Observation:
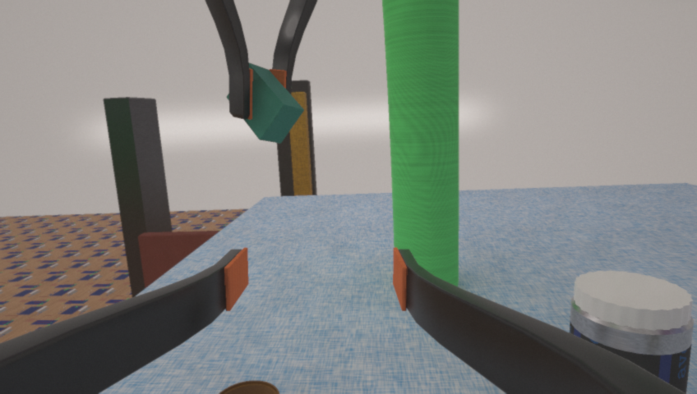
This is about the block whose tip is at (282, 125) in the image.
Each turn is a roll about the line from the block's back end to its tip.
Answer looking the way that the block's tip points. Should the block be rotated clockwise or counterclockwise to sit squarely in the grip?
clockwise

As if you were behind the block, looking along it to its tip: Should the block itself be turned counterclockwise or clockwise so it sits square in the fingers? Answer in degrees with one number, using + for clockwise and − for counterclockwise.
+15
